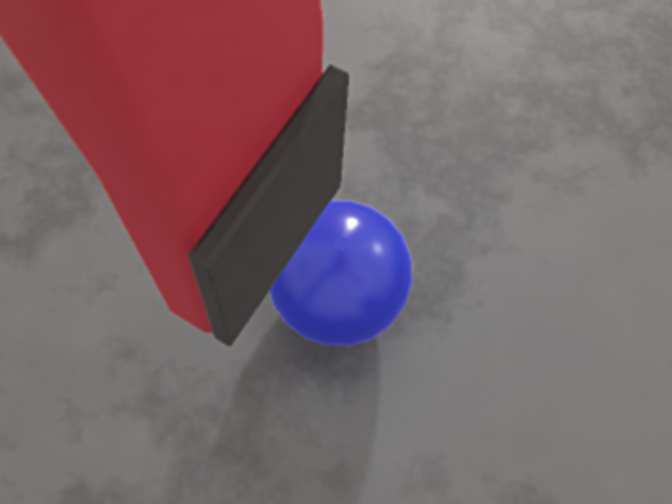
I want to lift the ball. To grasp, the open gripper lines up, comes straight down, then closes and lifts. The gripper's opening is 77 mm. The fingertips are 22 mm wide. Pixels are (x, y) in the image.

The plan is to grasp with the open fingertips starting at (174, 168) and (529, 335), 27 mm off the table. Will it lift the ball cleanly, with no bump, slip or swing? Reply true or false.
false
